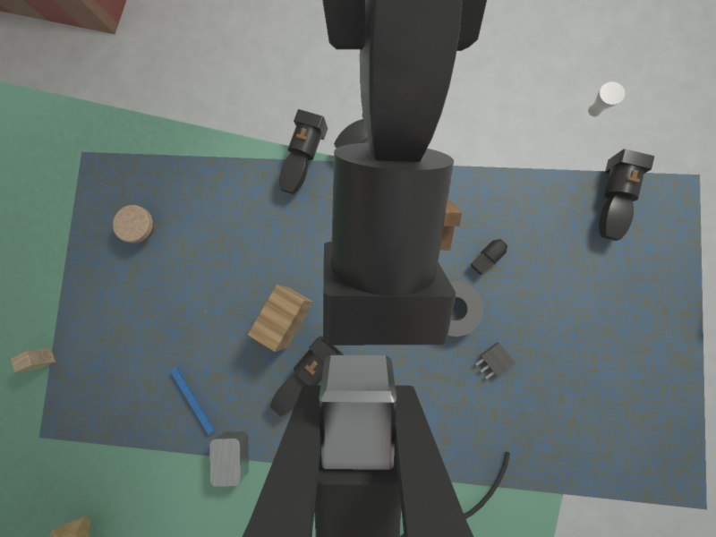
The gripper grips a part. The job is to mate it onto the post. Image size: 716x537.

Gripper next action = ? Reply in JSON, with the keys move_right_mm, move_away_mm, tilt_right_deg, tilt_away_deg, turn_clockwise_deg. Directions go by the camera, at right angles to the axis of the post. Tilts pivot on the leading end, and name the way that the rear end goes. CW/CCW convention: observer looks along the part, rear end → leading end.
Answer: {"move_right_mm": -5.6, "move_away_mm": -1.5, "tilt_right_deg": -3, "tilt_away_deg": 5, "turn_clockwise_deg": 5}
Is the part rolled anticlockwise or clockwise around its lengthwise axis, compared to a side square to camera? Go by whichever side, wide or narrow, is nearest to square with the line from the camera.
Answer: Anticlockwise
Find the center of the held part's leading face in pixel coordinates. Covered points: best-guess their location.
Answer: (379, 310)
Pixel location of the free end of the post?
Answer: (358, 371)
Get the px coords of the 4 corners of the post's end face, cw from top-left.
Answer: (330, 354), (386, 354), (390, 391), (325, 391)
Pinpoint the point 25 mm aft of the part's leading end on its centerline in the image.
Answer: (386, 223)
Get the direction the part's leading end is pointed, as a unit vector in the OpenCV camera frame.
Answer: [-0.05, 0.89, 0.45]
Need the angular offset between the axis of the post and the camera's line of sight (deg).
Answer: 54
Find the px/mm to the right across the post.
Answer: 3.5
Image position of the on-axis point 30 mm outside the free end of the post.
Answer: (358, 274)
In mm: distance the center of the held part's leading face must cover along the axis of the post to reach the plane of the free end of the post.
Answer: 18.7 mm
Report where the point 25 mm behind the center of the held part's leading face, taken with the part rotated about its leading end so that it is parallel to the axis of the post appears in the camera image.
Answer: (381, 220)
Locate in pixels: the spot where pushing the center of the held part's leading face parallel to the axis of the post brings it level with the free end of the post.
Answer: (377, 369)
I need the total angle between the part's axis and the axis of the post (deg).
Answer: 6
